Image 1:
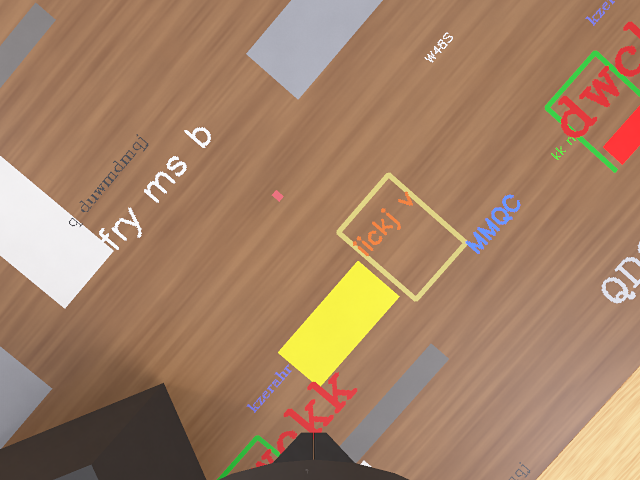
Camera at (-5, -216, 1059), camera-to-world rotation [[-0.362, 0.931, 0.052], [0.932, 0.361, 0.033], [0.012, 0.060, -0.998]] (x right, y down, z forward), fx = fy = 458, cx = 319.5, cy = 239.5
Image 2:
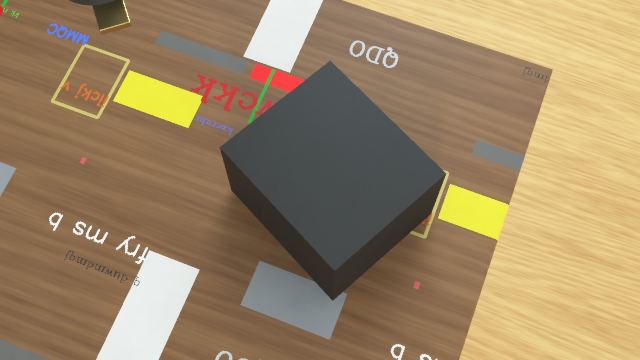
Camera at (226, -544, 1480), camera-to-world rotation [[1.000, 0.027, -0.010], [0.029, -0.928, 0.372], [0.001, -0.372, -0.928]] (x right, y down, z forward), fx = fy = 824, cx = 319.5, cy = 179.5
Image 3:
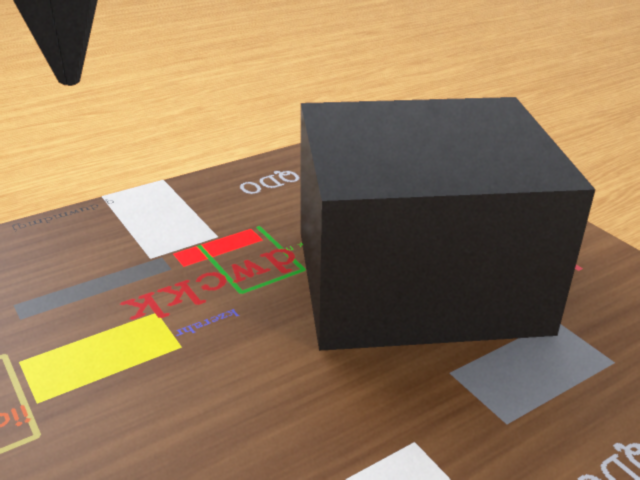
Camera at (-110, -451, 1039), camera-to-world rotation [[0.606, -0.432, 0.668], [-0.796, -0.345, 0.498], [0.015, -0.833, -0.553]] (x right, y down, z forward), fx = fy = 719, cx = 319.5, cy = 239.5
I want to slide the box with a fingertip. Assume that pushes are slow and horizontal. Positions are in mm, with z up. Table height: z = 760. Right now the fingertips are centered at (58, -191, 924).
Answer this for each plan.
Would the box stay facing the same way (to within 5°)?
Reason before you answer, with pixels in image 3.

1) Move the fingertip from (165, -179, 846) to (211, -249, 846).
Center of mass: (424, 215)
Path: (231, 152) to (373, 158)
Looking along the push, its line passes 1 mm left of the center of mass.
That leaves almost no lever to turn it.
Answer: Yes
